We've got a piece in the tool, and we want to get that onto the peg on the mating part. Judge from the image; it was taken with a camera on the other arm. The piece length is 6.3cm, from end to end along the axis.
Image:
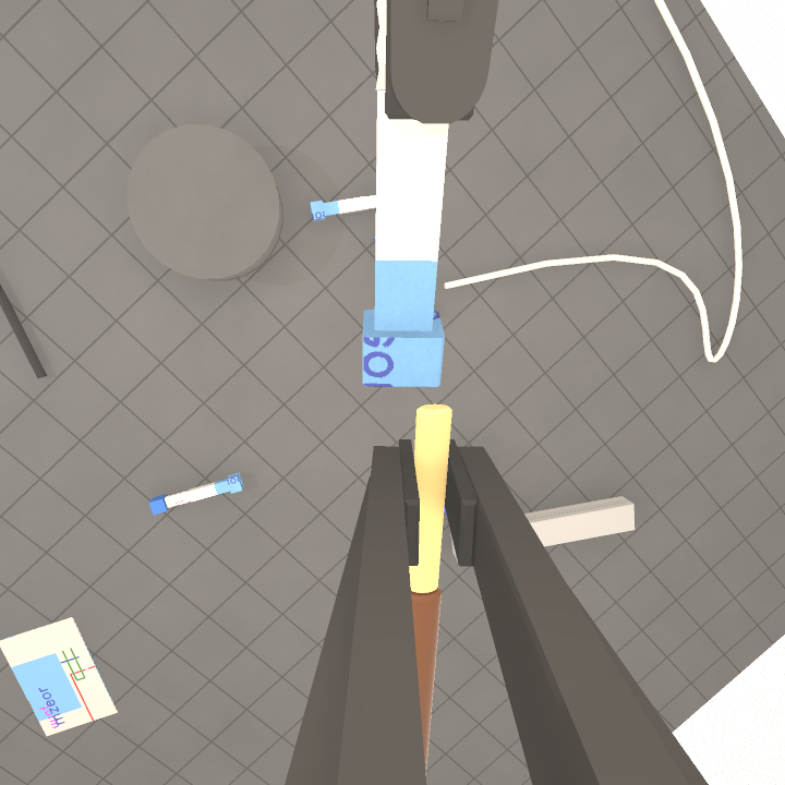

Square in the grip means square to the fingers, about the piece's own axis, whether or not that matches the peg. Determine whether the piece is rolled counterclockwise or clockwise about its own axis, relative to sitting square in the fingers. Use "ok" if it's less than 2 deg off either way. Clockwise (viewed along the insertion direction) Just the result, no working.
Clockwise
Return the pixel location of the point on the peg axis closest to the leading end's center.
(435, 393)
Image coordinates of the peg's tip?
(434, 406)
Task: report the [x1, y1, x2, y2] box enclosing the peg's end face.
[420, 404, 448, 409]
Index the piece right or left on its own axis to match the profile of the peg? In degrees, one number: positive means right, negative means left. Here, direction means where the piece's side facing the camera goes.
4
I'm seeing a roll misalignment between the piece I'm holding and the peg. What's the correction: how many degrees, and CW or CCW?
4° CCW
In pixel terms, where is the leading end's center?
(400, 372)
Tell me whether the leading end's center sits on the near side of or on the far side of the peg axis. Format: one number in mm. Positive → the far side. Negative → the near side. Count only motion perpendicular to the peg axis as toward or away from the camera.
7.3
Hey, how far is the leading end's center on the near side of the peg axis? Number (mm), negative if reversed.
-7.3
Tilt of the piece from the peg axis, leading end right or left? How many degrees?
1 deg left
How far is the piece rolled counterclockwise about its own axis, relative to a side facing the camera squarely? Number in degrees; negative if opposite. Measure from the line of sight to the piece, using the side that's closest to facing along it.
4
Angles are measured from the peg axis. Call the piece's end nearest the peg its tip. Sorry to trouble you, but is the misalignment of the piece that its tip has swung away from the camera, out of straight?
Yes
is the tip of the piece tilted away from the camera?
yes
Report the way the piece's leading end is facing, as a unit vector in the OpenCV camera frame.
[-0.02, 0.84, 0.55]
